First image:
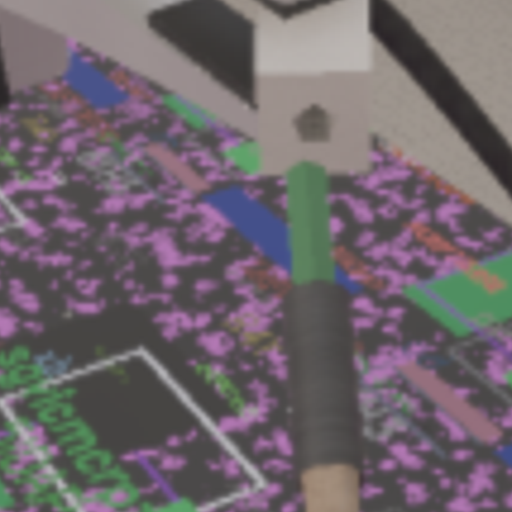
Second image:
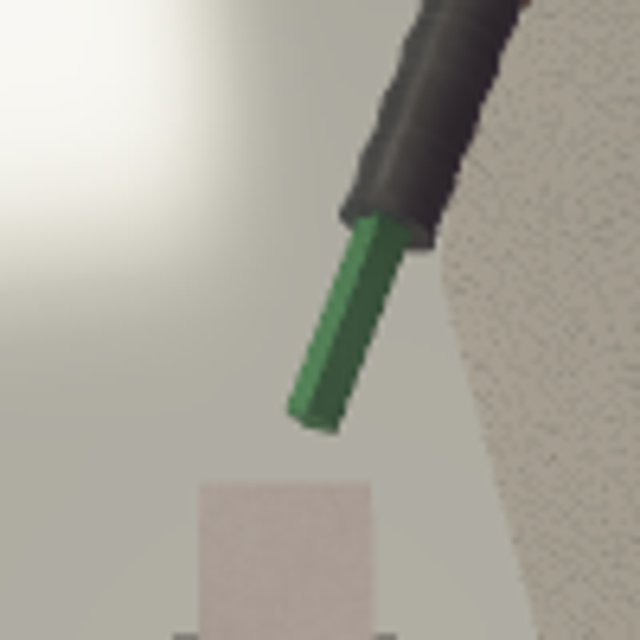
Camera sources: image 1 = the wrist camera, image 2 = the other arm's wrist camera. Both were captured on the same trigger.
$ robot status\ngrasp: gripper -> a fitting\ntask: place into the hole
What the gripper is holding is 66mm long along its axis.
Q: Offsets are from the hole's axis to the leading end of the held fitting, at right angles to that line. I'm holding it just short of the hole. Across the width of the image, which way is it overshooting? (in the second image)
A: To the right.
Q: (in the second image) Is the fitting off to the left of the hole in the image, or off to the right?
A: It's off to the right.
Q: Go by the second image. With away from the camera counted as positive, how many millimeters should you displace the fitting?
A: 0.9 mm
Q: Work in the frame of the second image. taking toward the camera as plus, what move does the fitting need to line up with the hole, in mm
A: -0.9 mm
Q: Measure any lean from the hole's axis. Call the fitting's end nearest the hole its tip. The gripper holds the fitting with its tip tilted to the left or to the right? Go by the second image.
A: The tip is tilted to the left.
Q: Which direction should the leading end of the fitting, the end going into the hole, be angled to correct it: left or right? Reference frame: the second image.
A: right
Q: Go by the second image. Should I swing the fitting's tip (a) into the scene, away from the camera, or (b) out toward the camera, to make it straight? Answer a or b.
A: a
